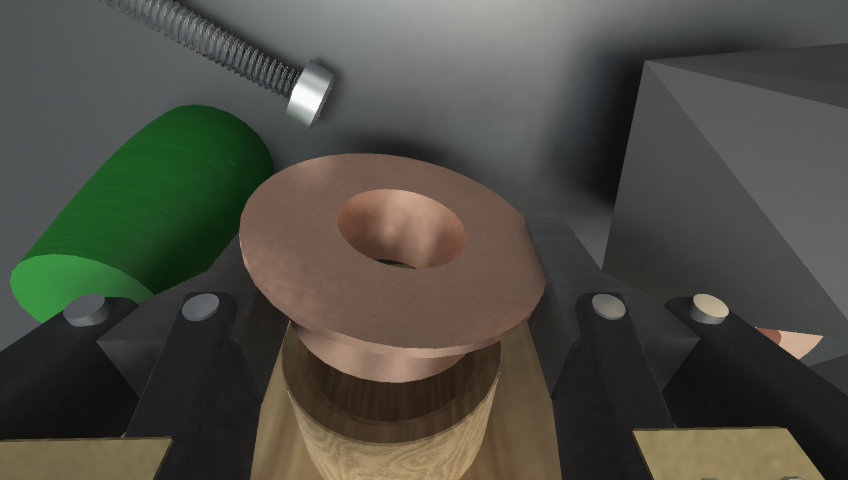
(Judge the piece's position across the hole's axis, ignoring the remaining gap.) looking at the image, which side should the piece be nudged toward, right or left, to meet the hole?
right
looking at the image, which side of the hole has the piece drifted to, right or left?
left
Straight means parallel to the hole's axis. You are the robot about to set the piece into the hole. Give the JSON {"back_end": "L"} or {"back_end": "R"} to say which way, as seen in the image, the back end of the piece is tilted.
{"back_end": "R"}
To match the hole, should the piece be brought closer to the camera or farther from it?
Farther
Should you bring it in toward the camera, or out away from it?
Out away from it
